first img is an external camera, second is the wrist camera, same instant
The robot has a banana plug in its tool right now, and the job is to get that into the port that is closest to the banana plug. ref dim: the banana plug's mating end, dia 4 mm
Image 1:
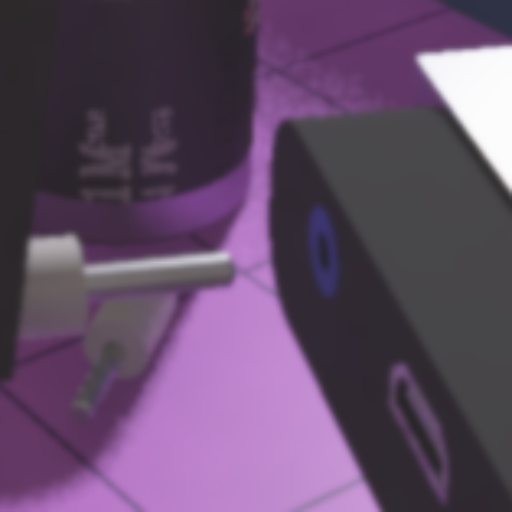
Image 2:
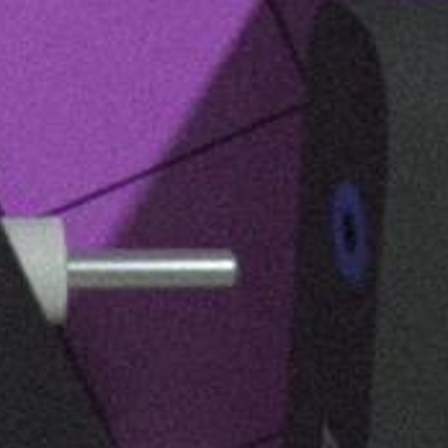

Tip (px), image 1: (232, 269)
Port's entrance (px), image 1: (323, 251)
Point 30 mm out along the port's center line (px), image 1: (71, 275)
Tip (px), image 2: (235, 268)
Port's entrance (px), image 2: (349, 231)
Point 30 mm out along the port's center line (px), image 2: (59, 234)
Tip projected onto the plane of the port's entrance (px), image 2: (350, 267)
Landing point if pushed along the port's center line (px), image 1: (333, 259)
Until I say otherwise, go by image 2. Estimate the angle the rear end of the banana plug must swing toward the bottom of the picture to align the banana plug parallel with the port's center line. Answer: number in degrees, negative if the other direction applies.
0
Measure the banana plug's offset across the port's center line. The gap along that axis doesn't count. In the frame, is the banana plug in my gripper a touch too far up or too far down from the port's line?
down
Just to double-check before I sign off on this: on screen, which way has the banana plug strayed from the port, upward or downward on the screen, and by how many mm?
Downward, 3.6 mm
